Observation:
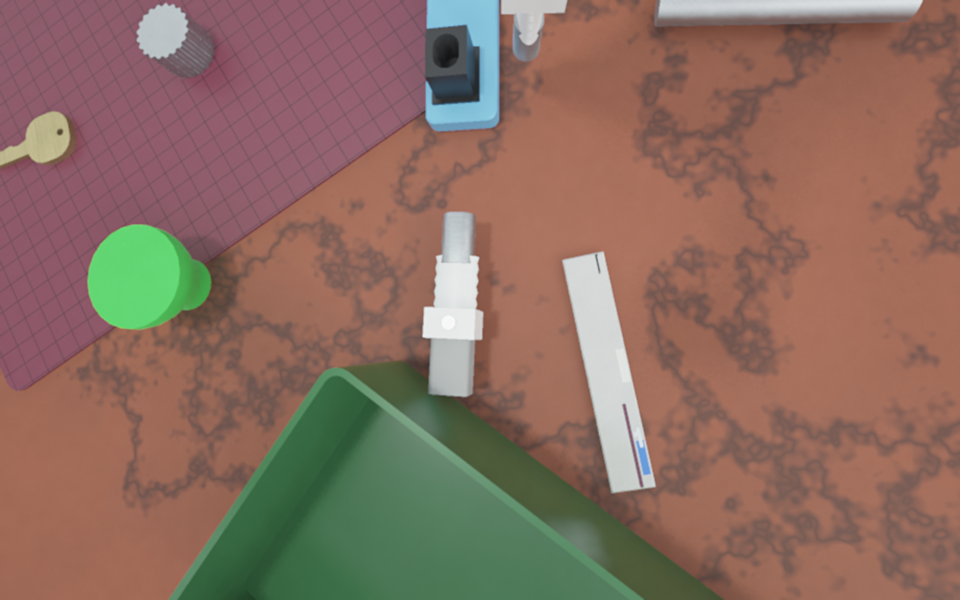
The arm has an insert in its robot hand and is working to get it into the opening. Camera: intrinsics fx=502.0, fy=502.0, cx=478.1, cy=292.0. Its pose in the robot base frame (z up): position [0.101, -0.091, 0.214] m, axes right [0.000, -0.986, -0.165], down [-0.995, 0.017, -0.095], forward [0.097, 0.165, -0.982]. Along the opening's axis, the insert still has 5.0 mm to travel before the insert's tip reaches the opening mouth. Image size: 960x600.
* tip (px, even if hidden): [526, 44]
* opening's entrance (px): [445, 50]
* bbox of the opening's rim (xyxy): [432, 33, 459, 68]
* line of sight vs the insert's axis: 27 degrees
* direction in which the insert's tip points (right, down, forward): [0.04, 0.00, 1.00]
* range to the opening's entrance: 22.2 cm
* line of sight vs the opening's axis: 34 degrees
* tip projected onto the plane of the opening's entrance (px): [527, 51]

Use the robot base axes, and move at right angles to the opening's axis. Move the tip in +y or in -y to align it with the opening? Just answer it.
+y

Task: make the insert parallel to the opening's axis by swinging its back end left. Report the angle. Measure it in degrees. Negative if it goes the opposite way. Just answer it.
6

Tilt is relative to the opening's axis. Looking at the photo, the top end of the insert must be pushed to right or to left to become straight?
left

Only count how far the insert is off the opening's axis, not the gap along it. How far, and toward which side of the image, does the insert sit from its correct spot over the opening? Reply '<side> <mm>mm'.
right 30.4mm

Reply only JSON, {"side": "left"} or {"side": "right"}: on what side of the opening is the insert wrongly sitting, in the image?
{"side": "right"}

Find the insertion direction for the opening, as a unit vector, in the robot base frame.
[0.00, 0.00, -1.00]

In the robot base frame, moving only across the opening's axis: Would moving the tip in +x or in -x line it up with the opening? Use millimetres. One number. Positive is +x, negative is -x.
3.7

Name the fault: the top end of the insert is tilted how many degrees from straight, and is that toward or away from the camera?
7 degrees toward the camera

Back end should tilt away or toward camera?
away

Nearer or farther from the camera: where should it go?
farther

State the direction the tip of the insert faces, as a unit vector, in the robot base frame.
[0.09, 0.12, -0.99]
